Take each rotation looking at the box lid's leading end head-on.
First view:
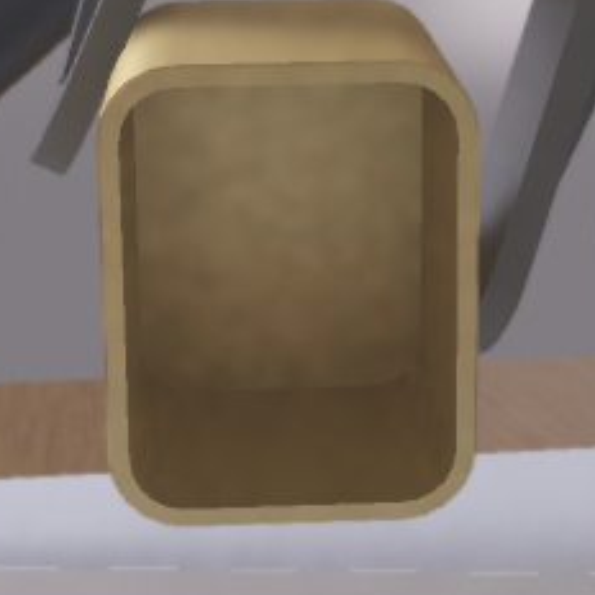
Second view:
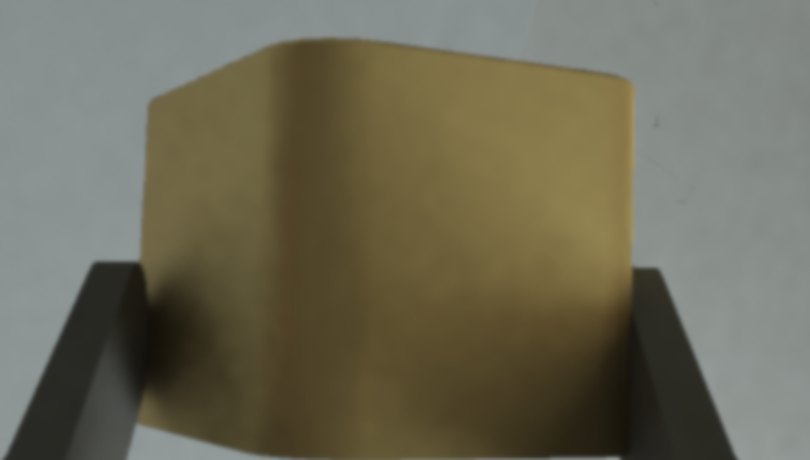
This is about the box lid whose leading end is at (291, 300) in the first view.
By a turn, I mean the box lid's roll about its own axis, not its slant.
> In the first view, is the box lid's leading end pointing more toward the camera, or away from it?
toward

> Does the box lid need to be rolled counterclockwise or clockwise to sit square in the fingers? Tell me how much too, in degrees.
clockwise, 27 deg

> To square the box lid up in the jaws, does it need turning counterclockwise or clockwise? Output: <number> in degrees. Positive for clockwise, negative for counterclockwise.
27
